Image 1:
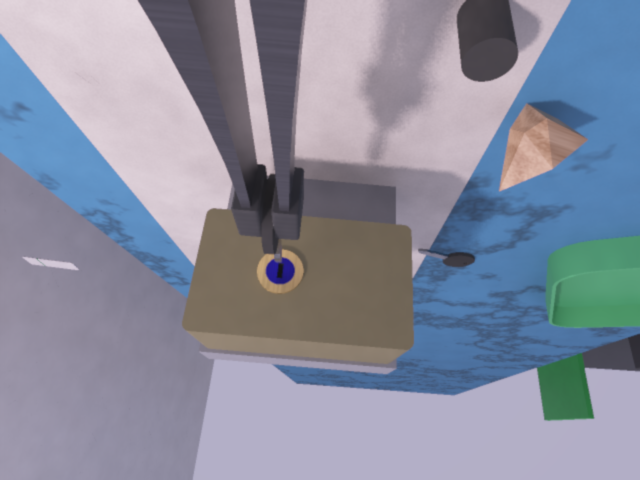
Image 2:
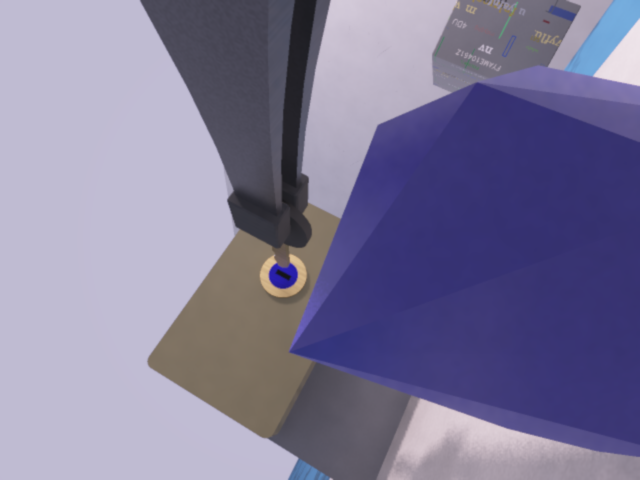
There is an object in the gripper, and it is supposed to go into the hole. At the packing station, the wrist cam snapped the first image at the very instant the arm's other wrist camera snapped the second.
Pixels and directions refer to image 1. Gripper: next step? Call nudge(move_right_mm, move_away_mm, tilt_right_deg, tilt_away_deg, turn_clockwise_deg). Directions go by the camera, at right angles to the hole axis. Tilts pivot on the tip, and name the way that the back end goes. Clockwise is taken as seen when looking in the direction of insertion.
nudge(0.0, 0.1, 0, 0, 0)

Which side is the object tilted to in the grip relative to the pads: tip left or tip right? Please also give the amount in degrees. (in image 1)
0 deg
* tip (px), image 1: [278, 260]
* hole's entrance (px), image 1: [280, 270]
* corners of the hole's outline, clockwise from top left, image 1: [278, 262], [284, 263], [282, 278], [276, 277]
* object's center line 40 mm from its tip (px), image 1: [272, 211]
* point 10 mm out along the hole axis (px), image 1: [279, 261]
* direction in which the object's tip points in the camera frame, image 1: [-0.05, 0.42, 0.91]
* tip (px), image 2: [281, 264]
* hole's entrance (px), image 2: [283, 274]
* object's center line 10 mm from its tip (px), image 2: [280, 254]
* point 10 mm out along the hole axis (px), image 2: [282, 266]
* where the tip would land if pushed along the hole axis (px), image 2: [283, 274]
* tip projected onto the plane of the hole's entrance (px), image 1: [280, 270]
